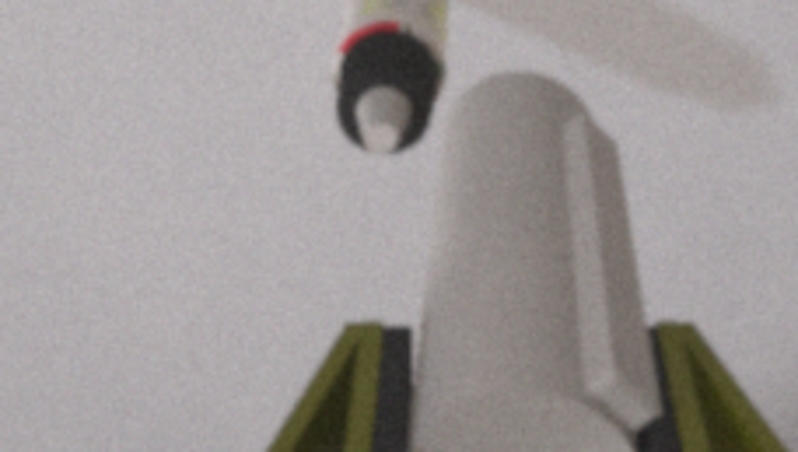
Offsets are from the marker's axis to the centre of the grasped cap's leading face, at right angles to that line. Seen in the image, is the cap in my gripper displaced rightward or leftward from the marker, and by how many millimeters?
Rightward, 14.2 mm
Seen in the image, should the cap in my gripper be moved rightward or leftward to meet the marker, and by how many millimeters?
Leftward, 14.2 mm
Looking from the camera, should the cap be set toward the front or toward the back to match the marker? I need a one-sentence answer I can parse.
It should be set toward the back.
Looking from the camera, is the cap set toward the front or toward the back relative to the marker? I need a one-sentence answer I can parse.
It is set toward the front.
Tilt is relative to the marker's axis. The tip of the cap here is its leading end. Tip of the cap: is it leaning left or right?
Right.
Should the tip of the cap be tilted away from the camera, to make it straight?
No
